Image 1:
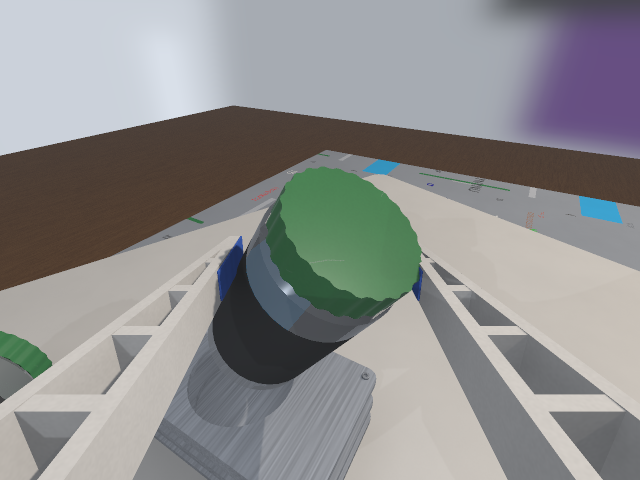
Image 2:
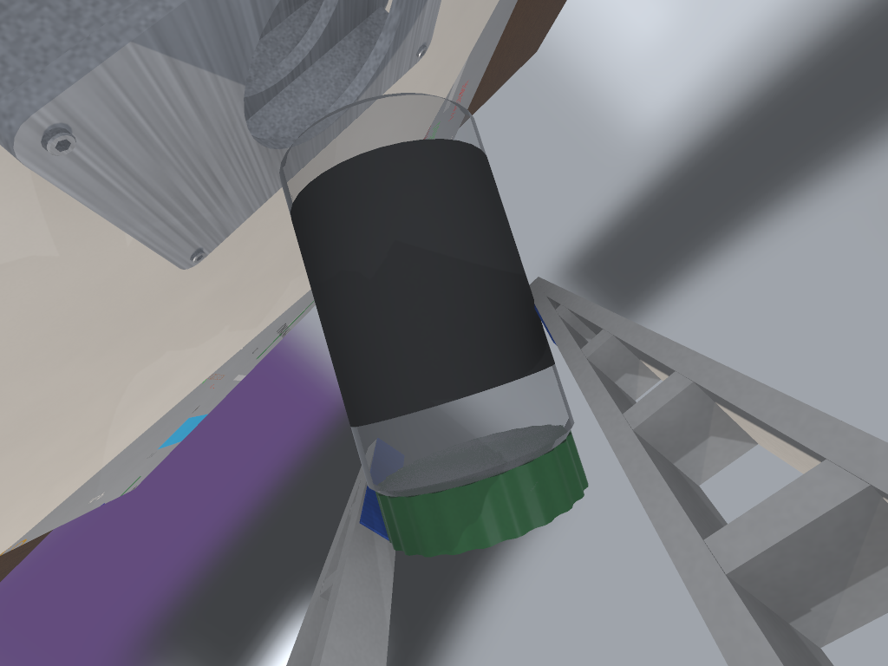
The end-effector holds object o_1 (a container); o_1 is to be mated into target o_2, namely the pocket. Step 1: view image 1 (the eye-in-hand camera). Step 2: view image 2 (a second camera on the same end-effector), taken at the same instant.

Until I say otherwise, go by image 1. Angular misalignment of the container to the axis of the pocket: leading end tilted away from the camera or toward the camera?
Away
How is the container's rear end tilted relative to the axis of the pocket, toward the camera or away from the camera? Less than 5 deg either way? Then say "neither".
Toward
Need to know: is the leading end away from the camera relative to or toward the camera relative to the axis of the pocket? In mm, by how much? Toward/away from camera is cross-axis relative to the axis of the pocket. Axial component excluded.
Away, 4 mm
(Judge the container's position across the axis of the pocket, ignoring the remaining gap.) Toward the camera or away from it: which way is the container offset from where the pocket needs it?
Away
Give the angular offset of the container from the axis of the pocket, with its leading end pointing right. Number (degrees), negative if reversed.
-19
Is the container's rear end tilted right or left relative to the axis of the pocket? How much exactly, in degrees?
Right, 19 deg
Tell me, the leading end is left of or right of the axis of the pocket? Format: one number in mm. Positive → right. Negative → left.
12
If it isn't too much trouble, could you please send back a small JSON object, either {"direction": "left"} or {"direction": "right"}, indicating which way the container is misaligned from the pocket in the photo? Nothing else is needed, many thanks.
{"direction": "right"}
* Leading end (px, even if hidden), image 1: (260, 335)
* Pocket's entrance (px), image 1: (242, 374)
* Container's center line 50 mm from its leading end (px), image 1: (300, 289)
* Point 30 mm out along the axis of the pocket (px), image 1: (234, 333)
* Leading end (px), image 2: (379, 155)
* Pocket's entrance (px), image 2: (332, 55)
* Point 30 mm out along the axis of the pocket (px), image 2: (427, 146)
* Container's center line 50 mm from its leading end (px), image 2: (436, 339)
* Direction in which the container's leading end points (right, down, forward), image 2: [-0.29, -0.95, 0.08]
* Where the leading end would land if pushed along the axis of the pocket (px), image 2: (320, 99)
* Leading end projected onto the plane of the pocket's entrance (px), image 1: (264, 362)
